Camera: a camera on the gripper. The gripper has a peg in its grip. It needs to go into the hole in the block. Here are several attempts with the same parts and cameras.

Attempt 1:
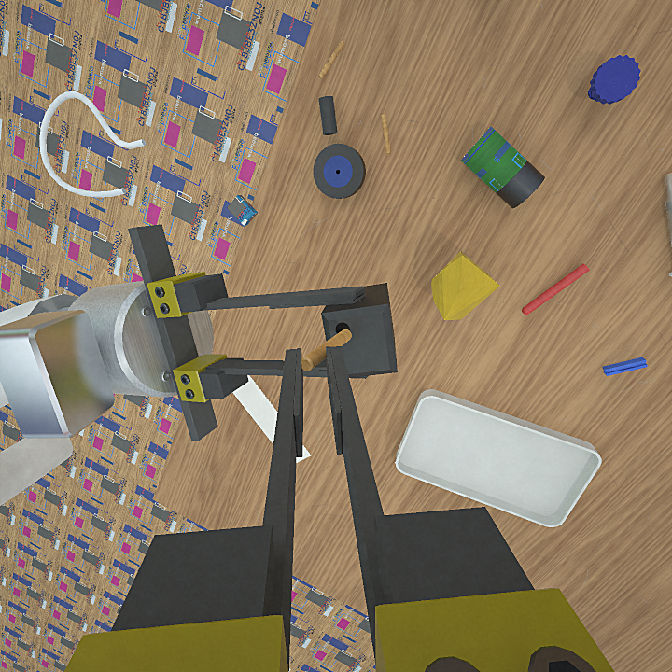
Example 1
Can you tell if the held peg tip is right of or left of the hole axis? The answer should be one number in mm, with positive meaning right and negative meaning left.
1.9
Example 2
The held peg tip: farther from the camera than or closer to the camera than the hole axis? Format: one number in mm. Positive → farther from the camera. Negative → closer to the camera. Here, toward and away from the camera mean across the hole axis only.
0.7

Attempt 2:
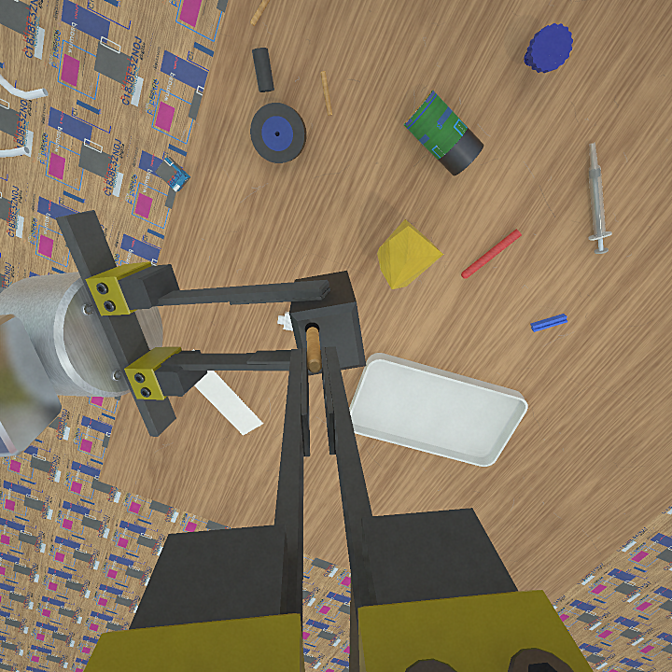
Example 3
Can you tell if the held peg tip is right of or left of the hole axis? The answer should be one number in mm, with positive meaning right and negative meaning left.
0.1
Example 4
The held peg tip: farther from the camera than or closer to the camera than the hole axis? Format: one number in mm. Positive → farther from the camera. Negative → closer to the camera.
1.1

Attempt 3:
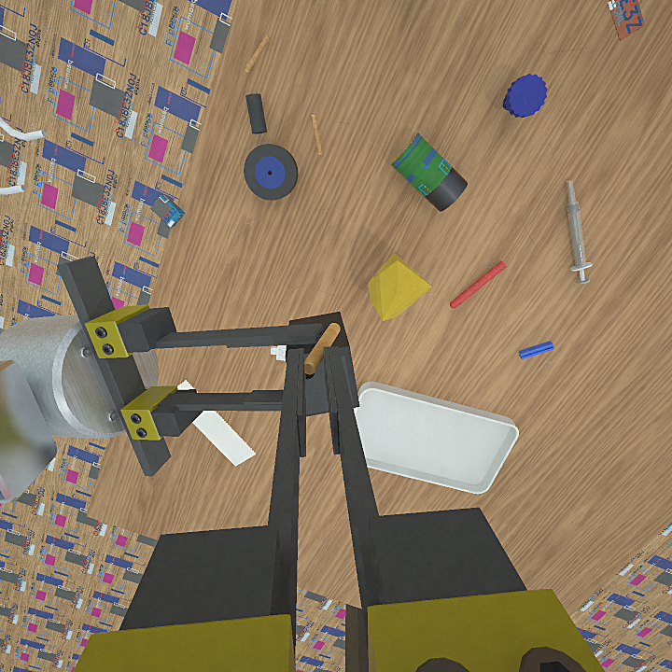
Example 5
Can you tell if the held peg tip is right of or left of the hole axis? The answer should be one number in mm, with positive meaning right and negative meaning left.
11.5
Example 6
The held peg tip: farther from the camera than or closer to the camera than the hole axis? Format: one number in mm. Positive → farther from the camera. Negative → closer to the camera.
-16.8

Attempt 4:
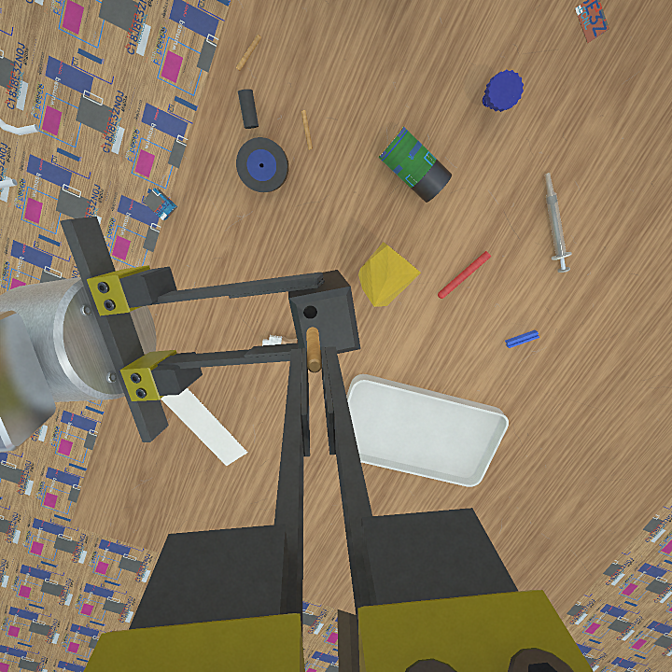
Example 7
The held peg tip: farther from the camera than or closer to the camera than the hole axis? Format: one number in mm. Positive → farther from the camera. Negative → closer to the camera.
4.3

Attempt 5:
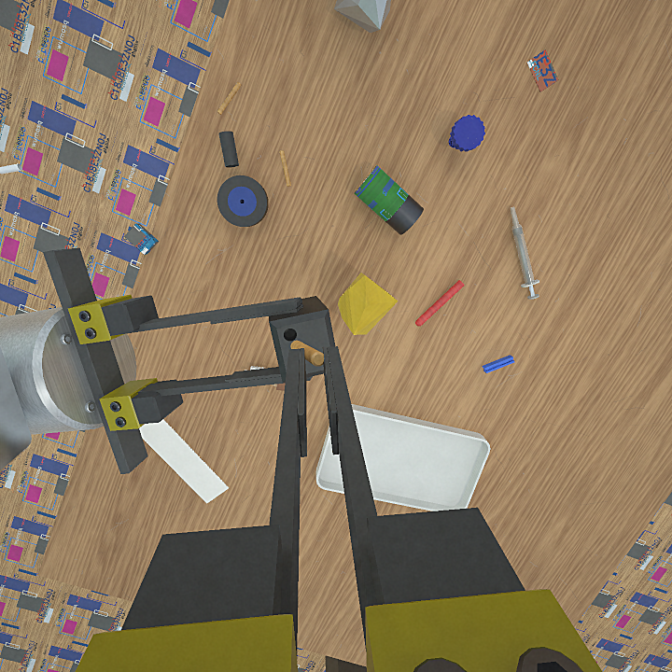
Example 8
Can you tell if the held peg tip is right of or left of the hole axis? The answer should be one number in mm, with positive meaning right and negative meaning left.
1.3
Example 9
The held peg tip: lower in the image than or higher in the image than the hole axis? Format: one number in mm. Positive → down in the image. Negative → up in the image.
0.6

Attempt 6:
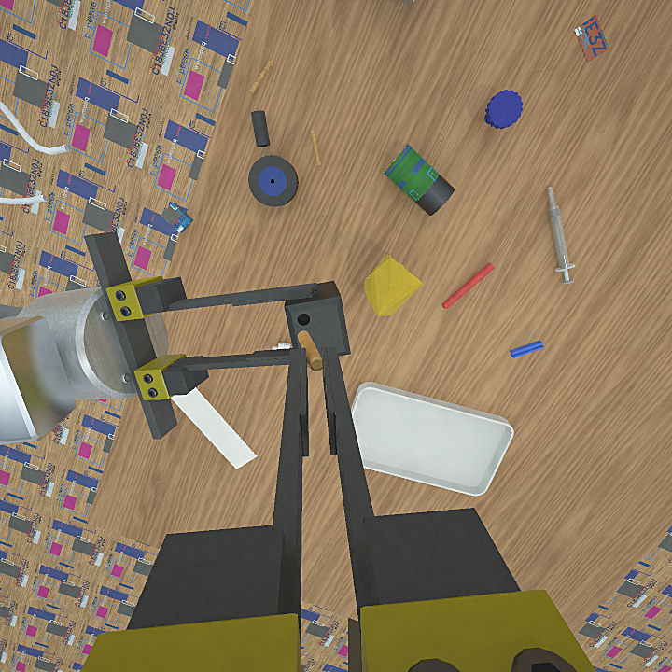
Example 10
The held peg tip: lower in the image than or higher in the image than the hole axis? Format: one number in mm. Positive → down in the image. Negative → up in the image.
-0.3

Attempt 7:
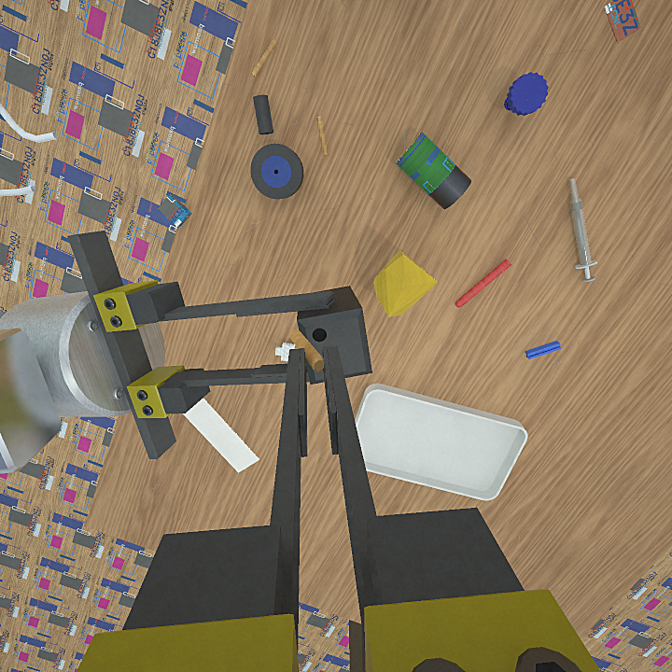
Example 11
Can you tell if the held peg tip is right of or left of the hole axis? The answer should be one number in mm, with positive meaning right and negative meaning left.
-8.7
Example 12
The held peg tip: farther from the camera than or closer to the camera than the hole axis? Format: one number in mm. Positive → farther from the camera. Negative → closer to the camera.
-1.0

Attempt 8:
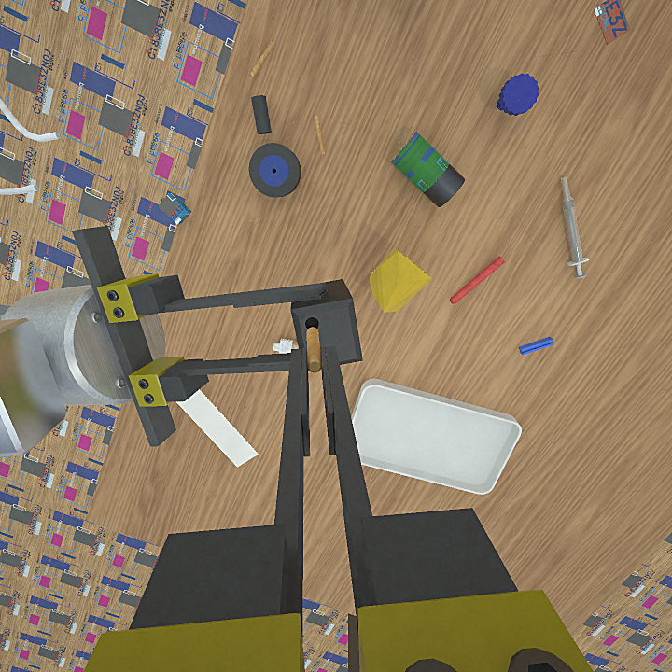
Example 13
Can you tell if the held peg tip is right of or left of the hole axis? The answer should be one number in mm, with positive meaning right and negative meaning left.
0.0
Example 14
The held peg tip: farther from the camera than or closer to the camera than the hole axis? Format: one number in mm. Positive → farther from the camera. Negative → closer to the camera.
0.0
